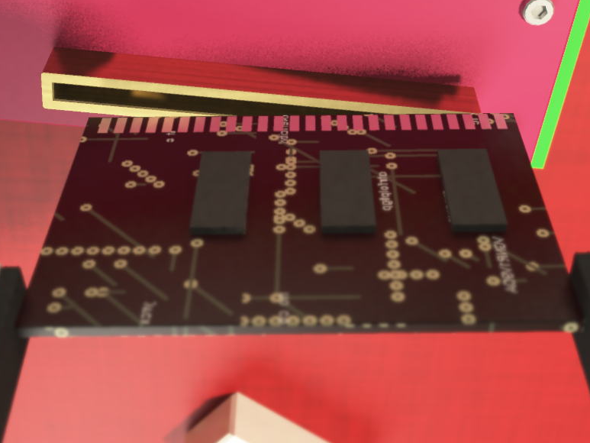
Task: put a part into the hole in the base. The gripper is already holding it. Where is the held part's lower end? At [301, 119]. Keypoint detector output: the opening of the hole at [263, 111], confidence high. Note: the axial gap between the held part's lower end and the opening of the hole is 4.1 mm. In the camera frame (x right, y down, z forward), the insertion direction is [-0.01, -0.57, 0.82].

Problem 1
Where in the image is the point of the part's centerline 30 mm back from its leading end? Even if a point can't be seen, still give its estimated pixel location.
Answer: [299, 272]

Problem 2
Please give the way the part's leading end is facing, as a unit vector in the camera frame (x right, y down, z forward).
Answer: [0.00, -0.56, 0.83]

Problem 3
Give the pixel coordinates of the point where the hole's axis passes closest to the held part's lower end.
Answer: [262, 128]

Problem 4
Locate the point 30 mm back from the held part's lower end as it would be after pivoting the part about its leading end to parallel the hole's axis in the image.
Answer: [300, 276]

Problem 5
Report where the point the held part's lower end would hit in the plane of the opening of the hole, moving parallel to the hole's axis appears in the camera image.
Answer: [301, 102]

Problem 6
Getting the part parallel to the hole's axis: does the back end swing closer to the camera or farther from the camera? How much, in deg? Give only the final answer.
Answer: Farther, 1°

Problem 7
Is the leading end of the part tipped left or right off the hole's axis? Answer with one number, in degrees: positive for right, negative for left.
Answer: 0

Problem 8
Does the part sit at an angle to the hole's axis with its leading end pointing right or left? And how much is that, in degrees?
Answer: 0°

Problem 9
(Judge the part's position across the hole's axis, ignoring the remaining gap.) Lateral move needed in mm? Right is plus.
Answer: -4.9 mm

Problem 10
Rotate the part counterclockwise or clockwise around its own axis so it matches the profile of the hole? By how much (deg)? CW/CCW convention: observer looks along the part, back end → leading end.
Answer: Clockwise, 7°

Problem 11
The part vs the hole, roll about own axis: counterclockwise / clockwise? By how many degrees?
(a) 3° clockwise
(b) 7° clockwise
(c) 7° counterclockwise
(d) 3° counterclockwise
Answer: c

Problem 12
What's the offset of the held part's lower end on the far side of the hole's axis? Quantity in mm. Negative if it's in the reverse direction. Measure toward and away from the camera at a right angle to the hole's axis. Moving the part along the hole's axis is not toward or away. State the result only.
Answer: -1.5

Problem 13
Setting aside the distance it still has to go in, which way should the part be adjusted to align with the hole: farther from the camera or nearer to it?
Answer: Farther
